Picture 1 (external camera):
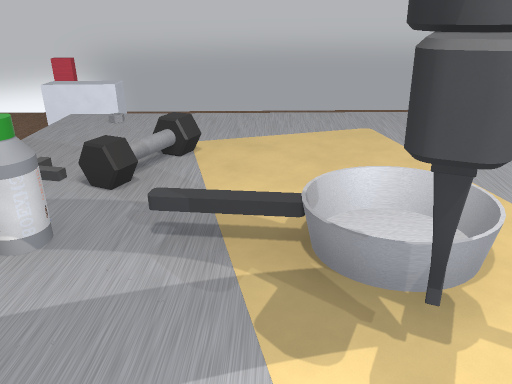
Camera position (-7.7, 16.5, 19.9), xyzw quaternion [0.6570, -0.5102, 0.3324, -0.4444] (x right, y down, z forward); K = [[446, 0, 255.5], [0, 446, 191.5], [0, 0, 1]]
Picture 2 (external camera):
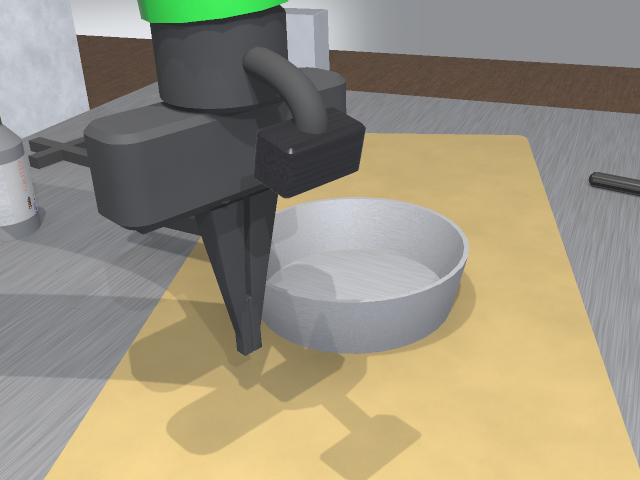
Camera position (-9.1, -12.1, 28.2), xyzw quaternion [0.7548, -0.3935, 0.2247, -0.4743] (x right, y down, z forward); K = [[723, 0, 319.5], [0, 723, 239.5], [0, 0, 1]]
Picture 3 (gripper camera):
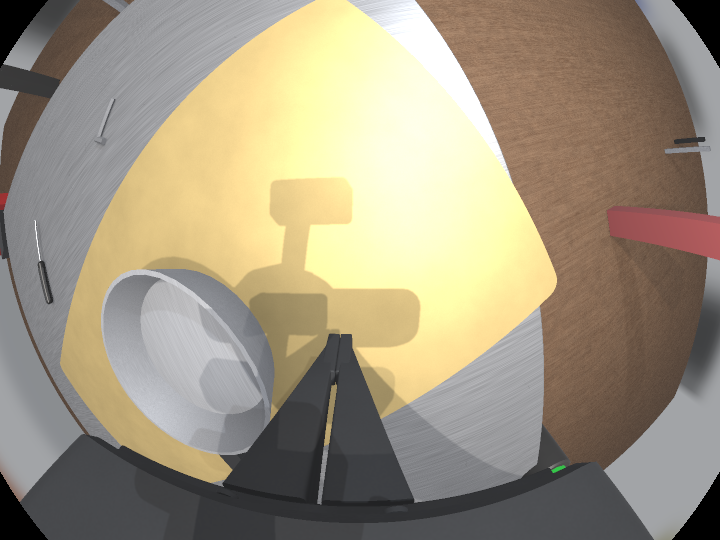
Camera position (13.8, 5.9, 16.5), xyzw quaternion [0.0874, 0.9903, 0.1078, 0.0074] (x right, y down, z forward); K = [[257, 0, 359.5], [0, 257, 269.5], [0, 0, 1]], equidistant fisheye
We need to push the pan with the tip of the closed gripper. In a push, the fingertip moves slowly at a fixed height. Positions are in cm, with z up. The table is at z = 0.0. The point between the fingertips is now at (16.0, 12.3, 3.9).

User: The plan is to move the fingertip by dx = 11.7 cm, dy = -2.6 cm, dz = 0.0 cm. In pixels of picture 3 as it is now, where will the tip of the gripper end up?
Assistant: (165, 319)

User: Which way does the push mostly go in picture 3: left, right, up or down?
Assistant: left

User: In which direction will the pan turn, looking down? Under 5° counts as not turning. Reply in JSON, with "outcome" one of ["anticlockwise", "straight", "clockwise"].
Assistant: {"outcome": "anticlockwise"}
